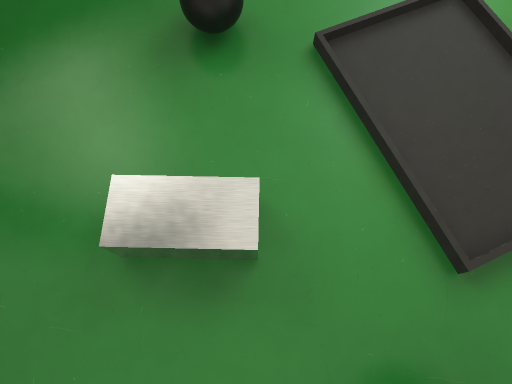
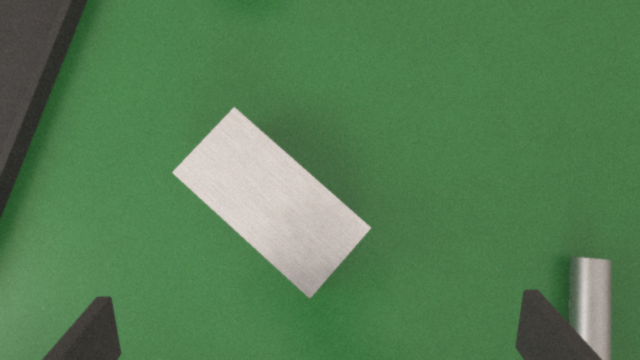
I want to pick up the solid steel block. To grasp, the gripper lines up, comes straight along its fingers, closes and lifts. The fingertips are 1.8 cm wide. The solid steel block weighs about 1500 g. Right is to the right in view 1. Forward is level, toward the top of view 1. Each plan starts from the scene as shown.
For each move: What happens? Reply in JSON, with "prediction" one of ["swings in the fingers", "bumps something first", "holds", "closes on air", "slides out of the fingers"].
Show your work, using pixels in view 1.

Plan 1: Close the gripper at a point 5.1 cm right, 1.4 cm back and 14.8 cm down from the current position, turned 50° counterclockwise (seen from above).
Open fingertips: (198, 157) and (192, 293)
Their height above the table: 1.0 cm
Way in: clear.
The fingers overlap it by 3.6 cm from their tips.
Width at the pads: 5.0 cm
Once gripped, the pads press on it head-on.
Weight: about 1500 g
Center of mass: (187, 218)
The pads can hold that.
Answer: {"prediction": "holds"}

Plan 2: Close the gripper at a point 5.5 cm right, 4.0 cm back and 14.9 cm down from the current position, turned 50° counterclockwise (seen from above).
Open fingertips: (200, 187) and (195, 333)
Their height above the table: 0.9 cm
Way in: clear.
The fingers overlap it by 3.7 cm from their tips.
Width at the pads: 5.0 cm
Once gripped, the pads press on it head-on.
Weight: about 1500 g
Center of mass: (187, 218)
The pads can hold that.
Answer: {"prediction": "holds"}
